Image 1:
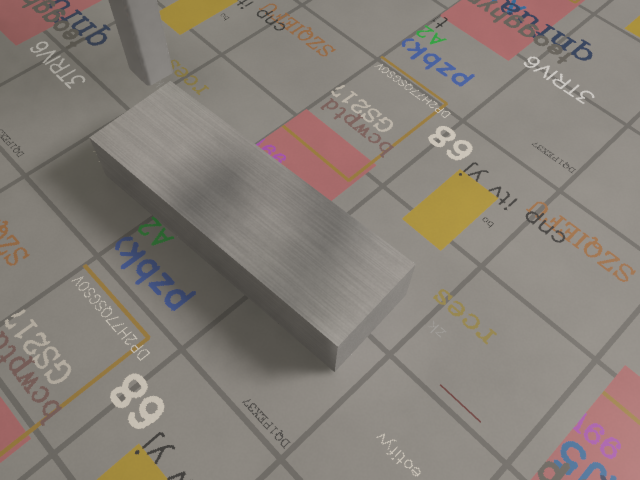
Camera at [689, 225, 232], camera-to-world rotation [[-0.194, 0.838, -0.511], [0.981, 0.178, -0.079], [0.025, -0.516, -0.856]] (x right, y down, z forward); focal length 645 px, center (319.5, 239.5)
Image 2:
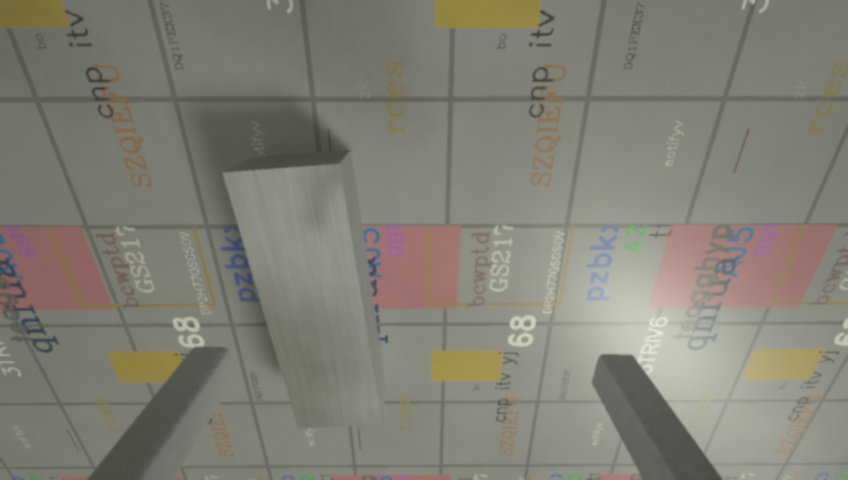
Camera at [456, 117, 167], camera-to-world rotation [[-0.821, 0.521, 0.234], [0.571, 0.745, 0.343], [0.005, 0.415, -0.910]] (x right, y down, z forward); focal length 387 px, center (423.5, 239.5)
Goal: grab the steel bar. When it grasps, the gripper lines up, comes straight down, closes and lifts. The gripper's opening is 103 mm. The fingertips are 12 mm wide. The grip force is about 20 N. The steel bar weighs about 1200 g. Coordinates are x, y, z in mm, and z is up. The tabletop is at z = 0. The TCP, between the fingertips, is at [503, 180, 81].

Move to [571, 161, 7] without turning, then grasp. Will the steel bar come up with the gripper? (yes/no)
yes

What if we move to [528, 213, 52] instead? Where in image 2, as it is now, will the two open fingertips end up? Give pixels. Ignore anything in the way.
[282, 392] and [540, 396]

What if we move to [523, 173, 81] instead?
[165, 378] and [518, 384]

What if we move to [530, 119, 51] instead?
[72, 210] and [398, 217]

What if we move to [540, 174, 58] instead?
[174, 353] and [464, 358]
